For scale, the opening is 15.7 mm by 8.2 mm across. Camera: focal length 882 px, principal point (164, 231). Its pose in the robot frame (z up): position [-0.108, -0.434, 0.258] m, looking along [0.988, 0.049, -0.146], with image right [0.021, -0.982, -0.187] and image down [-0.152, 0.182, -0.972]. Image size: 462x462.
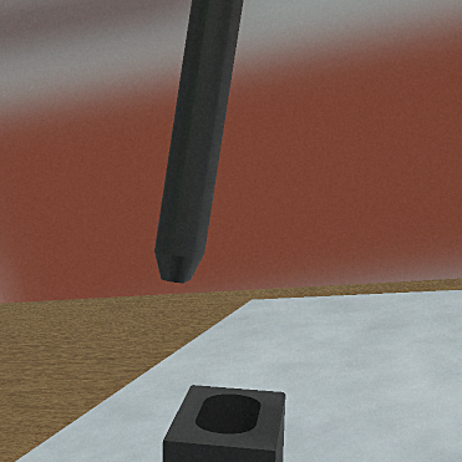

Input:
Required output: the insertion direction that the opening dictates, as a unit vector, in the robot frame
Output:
[0.00, 0.20, -0.98]

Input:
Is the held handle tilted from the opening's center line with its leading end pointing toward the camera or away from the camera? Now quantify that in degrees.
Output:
Toward, 5°

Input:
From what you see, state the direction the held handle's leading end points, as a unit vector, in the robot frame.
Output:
[-0.08, 0.33, -0.94]

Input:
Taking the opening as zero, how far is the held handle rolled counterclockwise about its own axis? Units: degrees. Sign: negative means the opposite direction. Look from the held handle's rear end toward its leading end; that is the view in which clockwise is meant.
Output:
-2

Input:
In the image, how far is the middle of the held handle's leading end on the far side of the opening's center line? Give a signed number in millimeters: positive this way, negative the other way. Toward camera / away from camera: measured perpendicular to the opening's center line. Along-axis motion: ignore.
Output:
+6.8

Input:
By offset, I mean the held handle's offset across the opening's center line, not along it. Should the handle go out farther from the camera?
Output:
No

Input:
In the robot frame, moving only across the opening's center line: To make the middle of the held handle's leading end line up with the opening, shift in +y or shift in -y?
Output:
-y

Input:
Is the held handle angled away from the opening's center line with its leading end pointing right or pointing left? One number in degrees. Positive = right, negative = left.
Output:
-7

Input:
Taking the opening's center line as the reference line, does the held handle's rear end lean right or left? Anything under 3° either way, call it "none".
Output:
Right

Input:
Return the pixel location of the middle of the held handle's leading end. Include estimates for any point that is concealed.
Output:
(176, 279)

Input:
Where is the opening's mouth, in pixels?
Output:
(229, 412)

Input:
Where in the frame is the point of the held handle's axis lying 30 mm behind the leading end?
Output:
(207, 70)

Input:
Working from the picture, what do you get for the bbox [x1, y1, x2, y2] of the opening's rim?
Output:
[195, 394, 260, 433]

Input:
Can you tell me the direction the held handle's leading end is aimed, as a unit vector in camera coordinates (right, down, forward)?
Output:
[-0.15, 0.99, 0.08]

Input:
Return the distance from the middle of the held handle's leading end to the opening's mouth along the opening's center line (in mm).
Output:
17.3 mm

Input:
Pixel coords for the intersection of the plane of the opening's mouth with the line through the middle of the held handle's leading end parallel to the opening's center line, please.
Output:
(173, 394)

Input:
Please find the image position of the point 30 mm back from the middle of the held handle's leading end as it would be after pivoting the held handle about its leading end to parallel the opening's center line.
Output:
(180, 67)
